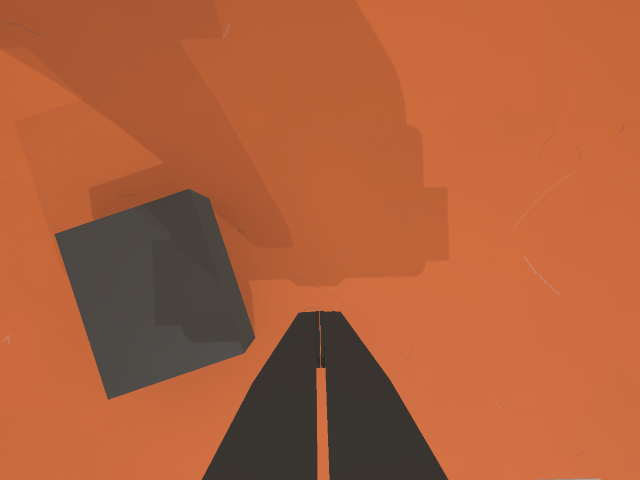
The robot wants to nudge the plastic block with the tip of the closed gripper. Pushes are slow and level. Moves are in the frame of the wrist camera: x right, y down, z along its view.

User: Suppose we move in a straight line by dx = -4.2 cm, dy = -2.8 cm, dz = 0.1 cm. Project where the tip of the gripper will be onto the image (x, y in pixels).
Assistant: (187, 228)

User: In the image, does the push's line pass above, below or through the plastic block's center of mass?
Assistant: Above it

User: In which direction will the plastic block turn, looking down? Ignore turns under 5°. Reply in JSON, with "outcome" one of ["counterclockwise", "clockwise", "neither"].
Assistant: {"outcome": "counterclockwise"}

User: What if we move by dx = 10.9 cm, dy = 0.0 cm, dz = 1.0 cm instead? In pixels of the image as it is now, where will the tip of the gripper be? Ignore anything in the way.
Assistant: (636, 310)
